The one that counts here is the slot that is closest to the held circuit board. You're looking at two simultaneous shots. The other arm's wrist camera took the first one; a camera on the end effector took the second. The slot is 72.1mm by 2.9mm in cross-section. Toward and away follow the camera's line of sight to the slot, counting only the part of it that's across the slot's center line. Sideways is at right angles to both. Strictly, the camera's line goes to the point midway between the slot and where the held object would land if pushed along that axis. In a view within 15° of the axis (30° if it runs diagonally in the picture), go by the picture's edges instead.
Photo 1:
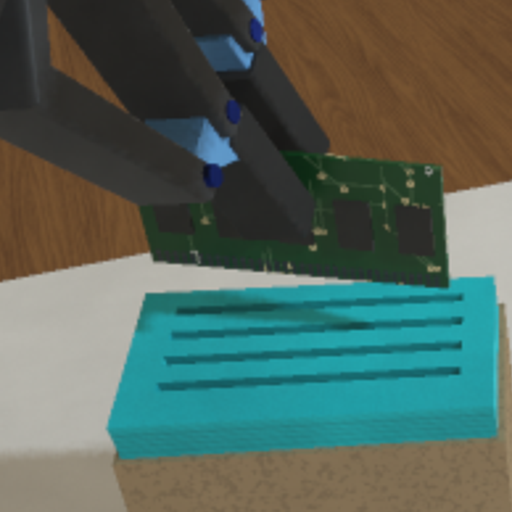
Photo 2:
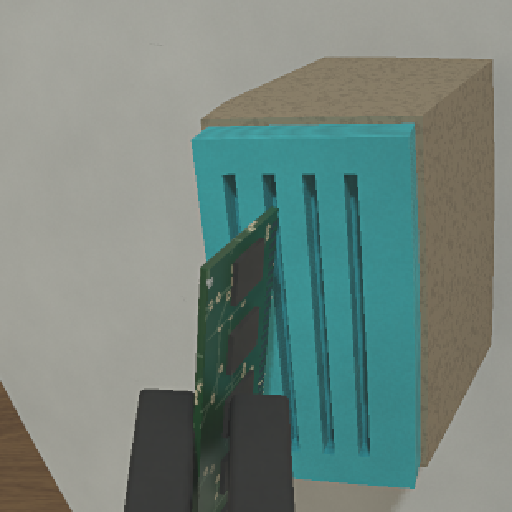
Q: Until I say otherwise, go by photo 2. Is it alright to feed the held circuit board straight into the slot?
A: No. Swing the held circuit board's back end 5 deg right, pivoting on its leading end. Roll it 9 deg counterclockwise, as seen from its back end. Then push it straight in.
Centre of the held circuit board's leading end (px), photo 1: x=302, y=274
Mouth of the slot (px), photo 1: x=317, y=328
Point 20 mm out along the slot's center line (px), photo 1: x=300, y=266
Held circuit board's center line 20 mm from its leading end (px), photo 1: x=290, y=203
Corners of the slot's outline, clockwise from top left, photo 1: x=171, y=331, x=461, y=316, x=461, y=324, x=168, y=340
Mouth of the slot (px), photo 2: x=282, y=325
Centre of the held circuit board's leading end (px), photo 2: x=262, y=365
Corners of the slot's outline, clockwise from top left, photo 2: x=261, y=175, x=274, y=175, x=299, y=451, x=288, y=450
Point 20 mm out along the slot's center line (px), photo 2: x=257, y=370
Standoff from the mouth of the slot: 18 mm
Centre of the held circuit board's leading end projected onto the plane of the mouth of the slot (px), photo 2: x=284, y=325
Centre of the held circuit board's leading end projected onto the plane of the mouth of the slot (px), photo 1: x=316, y=329
